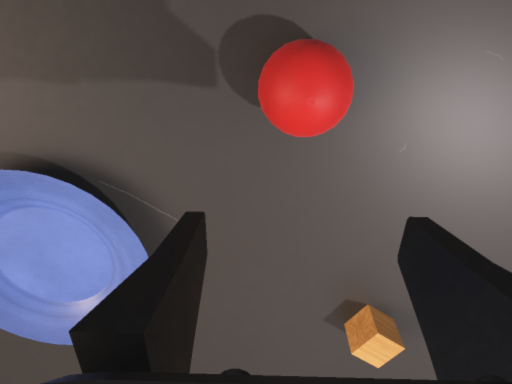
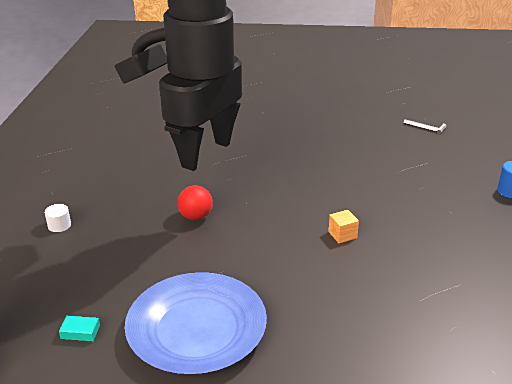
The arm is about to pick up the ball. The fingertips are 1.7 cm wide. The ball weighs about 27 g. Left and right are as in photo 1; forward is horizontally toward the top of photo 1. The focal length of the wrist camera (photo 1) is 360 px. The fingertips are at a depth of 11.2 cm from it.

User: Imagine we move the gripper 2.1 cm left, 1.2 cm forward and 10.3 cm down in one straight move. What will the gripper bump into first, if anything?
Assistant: The ball

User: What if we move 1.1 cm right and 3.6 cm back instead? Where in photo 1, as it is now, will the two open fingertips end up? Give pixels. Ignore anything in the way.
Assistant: (244, 315) and (414, 320)

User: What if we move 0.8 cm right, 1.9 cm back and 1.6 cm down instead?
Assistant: (236, 249) and (398, 253)

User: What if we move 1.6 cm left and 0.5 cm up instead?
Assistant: (150, 243) and (353, 248)

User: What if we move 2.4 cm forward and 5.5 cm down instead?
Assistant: (220, 108) and (368, 111)

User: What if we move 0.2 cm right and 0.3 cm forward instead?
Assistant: (212, 225) and (411, 229)

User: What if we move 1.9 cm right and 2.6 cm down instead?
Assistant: (265, 193) and (428, 197)

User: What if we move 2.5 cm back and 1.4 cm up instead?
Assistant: (205, 325) and (402, 330)

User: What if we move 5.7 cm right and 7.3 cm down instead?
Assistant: (342, 148) and (468, 150)
